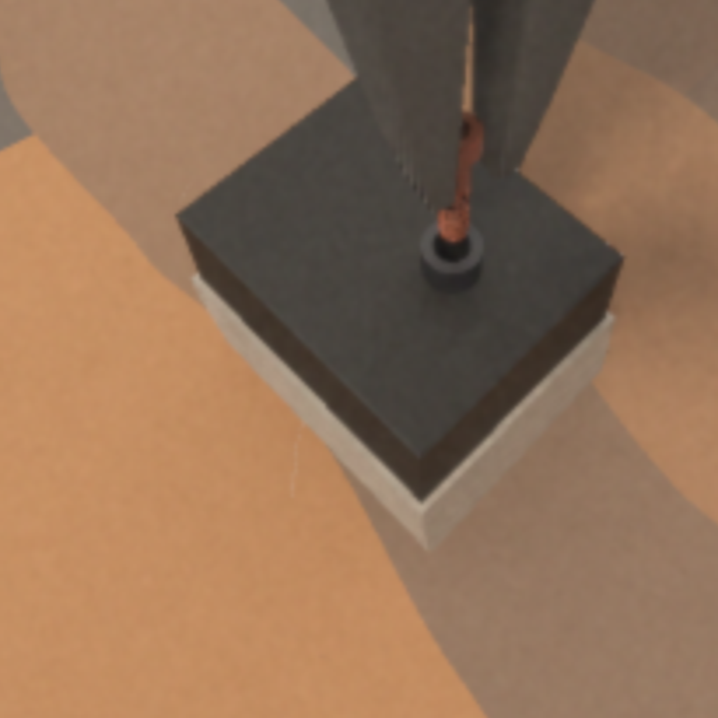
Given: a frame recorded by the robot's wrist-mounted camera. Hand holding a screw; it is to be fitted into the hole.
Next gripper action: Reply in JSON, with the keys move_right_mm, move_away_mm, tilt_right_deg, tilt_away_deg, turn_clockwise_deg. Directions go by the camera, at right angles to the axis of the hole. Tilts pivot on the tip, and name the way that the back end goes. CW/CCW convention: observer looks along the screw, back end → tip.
{"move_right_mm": -0.2, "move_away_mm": 0.2, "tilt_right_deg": 0, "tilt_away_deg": 0, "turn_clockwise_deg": 0}
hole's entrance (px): [452, 245]
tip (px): [453, 228]
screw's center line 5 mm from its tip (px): [454, 212]
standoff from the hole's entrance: 6 mm
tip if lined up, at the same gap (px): [452, 227]
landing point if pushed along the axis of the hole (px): [452, 246]
